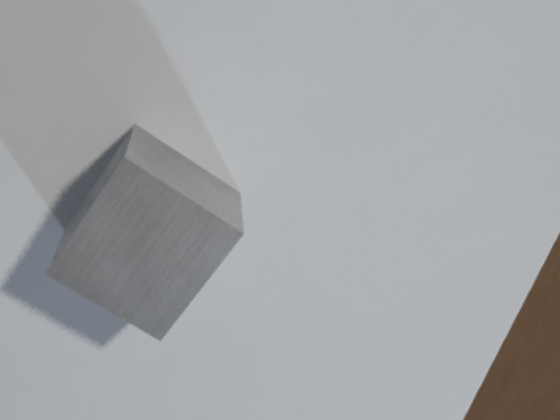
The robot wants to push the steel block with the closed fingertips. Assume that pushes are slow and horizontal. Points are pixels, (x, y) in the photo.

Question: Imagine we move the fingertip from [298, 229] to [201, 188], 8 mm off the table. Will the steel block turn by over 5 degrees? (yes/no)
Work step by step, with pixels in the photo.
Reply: In the photo, it goes mostly left.
The center of mass is at [147, 231]. Projected to the push's height, it's at [150, 219].
The push's line passes above the center of mass.
Pushing left, above the center of mass, turns it counterclockwise.
Answer: yes
